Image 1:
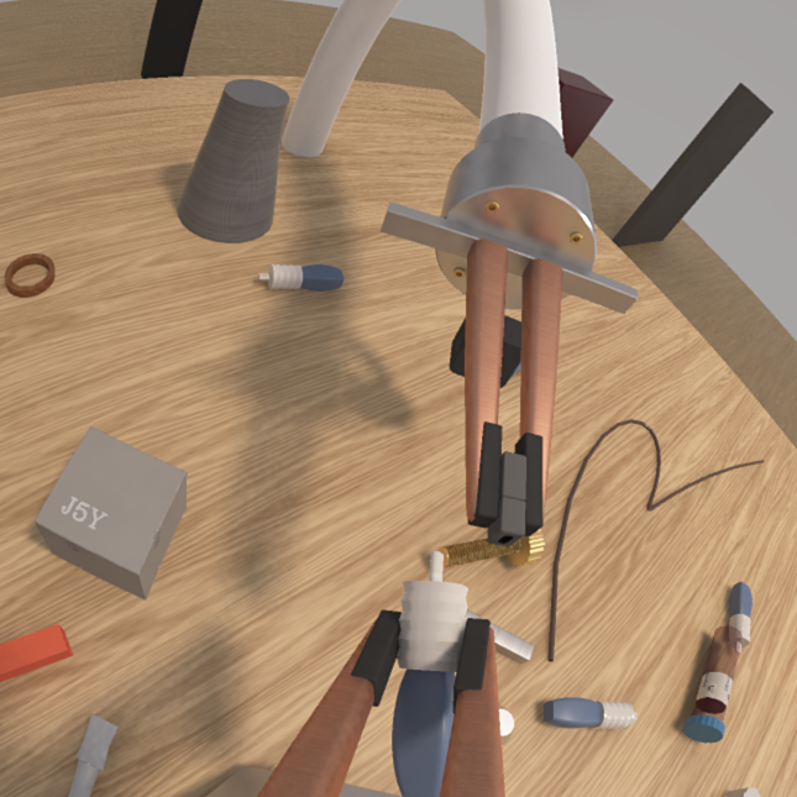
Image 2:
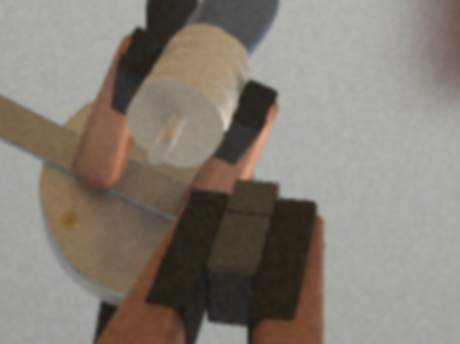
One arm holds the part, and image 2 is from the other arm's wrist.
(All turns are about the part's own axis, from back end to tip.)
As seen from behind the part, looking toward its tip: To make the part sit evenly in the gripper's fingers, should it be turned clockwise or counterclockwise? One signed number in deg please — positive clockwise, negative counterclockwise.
9
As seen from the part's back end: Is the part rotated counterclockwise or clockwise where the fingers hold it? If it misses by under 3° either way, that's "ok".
counterclockwise
